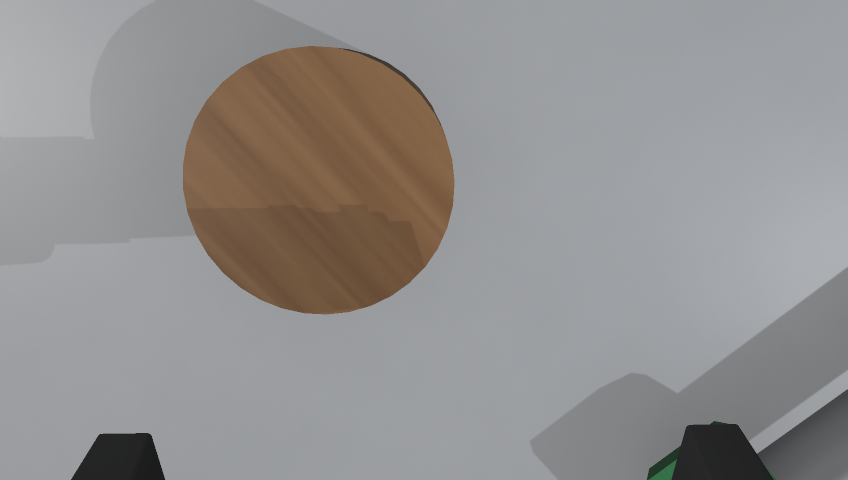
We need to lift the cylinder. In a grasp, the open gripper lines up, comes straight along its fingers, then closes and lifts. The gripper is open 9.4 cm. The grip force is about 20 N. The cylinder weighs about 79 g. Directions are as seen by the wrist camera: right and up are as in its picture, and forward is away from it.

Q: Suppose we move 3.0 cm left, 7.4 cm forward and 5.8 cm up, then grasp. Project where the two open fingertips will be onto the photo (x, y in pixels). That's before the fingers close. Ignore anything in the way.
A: (145, 177) and (479, 173)

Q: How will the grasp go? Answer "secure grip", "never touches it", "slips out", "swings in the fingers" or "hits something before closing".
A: secure grip
